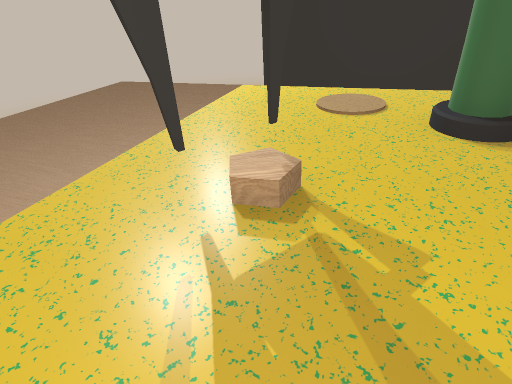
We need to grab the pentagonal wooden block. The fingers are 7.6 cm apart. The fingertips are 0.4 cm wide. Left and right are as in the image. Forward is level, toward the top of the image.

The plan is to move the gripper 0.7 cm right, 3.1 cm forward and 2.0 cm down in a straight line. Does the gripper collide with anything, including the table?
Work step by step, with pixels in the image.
Path of the gripper's tip: (230, 135) to (243, 144)
Height above the table: 4.5 cm to 2.5 cm
Nothing is in the way.
Answer: No.
